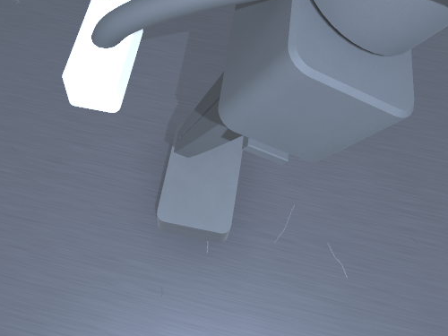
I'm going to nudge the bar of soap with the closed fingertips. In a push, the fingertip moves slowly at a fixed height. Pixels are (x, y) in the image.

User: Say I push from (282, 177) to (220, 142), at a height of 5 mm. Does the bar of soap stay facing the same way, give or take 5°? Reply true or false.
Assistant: false
